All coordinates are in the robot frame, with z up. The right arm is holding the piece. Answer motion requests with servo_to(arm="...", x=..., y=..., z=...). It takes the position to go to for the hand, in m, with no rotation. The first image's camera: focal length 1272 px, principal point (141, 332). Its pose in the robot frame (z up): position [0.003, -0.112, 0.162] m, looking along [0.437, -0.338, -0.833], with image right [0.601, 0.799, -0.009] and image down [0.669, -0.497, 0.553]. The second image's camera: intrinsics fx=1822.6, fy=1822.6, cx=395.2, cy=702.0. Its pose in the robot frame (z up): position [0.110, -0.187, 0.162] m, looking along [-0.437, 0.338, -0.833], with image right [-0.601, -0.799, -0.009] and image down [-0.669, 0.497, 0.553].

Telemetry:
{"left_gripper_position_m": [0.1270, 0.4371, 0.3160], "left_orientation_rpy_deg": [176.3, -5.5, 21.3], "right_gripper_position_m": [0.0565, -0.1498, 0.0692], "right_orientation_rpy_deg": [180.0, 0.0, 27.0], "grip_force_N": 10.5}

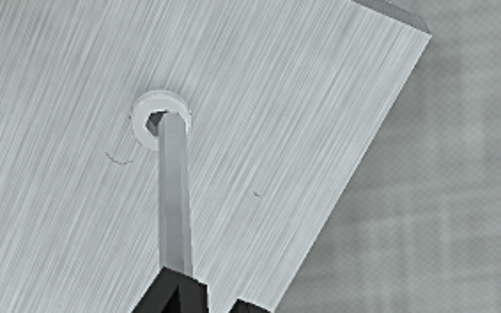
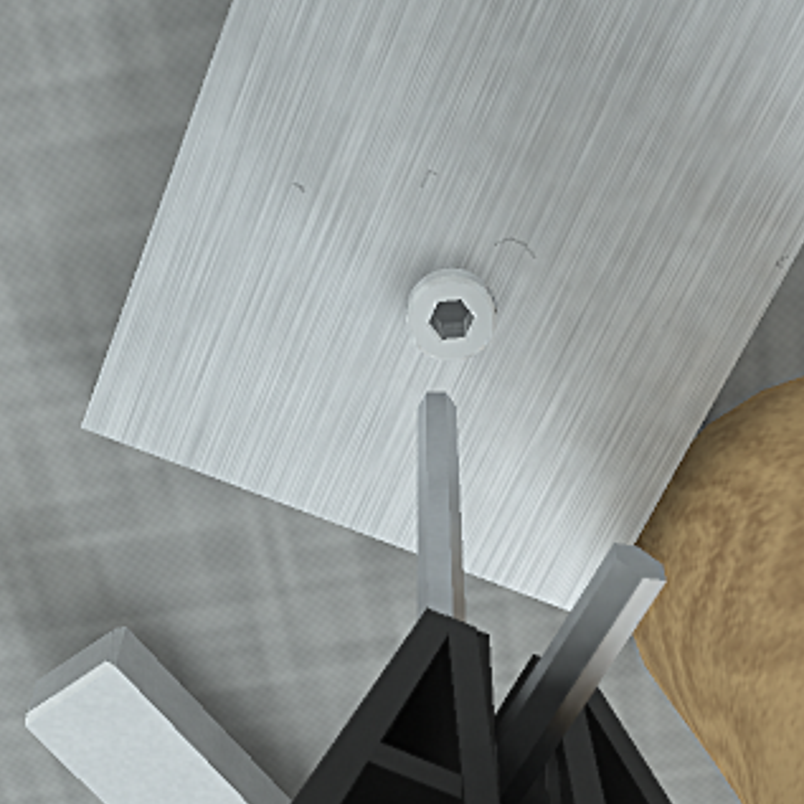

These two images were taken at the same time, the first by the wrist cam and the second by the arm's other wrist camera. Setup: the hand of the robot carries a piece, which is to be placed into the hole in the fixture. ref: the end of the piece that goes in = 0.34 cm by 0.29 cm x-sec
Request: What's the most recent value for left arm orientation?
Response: [176.3, -5.5, 21.3]
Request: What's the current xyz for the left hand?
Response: [0.1270, 0.4371, 0.3160]
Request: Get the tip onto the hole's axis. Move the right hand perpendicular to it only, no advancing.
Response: servo_to(arm="right", x=0.0591, y=-0.1534, z=0.0692)
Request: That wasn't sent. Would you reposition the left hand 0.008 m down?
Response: servo_to(arm="left", x=0.1270, y=0.4371, z=0.3080)
